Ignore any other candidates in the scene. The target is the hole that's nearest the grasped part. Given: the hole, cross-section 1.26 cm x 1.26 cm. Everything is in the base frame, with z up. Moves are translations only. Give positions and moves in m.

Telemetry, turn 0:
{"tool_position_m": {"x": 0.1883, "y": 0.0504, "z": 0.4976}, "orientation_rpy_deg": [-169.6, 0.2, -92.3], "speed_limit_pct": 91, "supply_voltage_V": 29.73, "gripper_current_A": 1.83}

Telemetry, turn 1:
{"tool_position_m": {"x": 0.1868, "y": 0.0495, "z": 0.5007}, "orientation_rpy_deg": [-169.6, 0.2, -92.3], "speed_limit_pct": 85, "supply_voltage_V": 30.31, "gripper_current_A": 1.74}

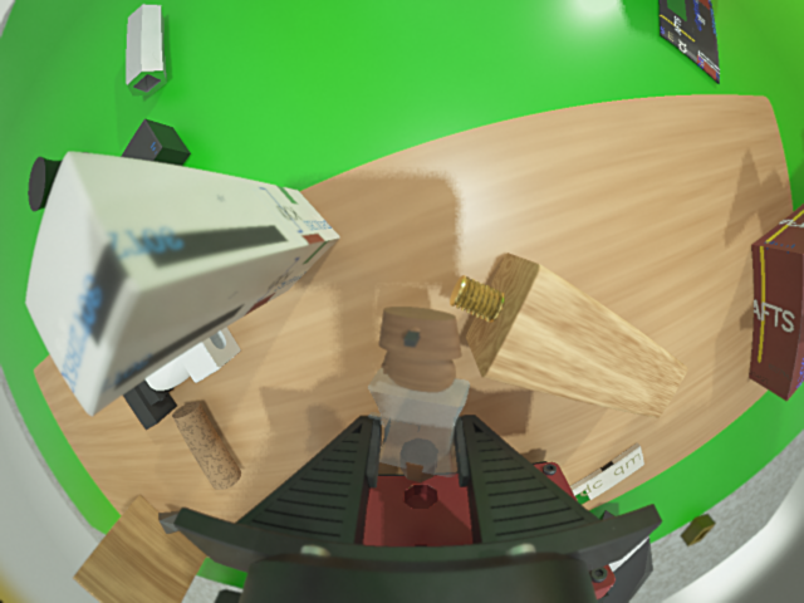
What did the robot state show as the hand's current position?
{"x": 0.1868, "y": 0.0495, "z": 0.5007}
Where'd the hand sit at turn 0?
{"x": 0.1883, "y": 0.0504, "z": 0.4976}
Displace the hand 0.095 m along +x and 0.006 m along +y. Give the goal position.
{"x": 0.2818, "y": 0.0555, "z": 0.5007}
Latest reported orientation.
[-169.6, 0.2, -92.3]
